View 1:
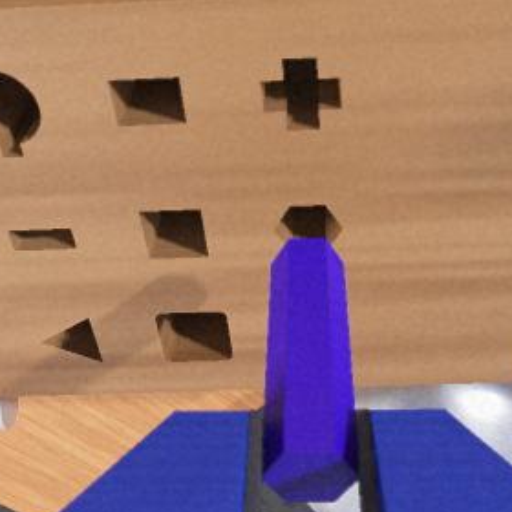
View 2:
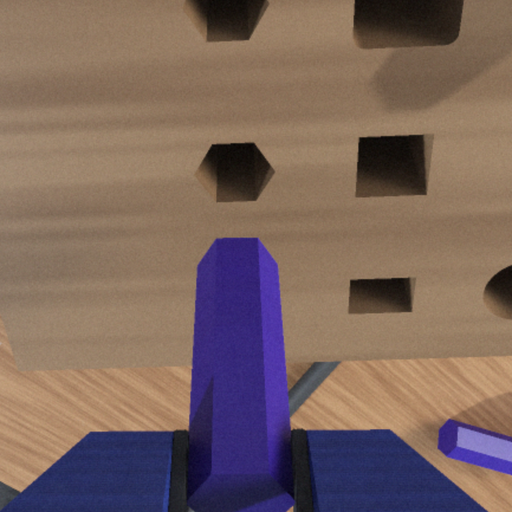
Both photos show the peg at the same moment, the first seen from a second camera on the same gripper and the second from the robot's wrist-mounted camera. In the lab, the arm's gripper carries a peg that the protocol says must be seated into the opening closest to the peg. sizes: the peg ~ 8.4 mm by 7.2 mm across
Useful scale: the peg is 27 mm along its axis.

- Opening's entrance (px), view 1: (308, 229)
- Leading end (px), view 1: (307, 263)
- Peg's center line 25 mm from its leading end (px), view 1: (309, 456)
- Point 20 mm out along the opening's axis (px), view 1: (310, 345)
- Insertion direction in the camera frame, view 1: [0.01, -0.59, 0.81]
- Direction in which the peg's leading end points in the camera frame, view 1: [0.01, -0.59, 0.81]
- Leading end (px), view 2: (237, 265)
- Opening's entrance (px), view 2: (234, 173)
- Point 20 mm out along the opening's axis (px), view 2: (235, 296)
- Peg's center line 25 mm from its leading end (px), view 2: (240, 478)
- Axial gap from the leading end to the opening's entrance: 11.1 mm
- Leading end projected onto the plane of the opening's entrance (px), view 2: (236, 201)
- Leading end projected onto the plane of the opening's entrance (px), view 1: (306, 205)
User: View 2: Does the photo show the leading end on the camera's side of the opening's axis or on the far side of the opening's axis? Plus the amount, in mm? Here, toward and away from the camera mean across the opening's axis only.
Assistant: Far side, 3.9 mm
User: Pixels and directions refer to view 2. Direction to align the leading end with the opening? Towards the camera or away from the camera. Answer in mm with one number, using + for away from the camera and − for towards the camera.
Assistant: -3.9
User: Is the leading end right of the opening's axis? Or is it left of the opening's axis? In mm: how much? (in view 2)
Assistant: Right, 0.2 mm
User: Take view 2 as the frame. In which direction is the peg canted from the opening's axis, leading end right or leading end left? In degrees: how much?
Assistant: 0.0 degrees
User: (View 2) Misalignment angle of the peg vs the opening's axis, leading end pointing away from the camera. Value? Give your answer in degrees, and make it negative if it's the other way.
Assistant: 0.0
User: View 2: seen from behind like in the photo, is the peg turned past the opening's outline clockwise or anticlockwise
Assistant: clockwise
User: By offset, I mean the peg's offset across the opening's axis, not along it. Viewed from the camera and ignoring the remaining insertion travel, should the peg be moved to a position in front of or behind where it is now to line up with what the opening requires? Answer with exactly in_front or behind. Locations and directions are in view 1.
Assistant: behind
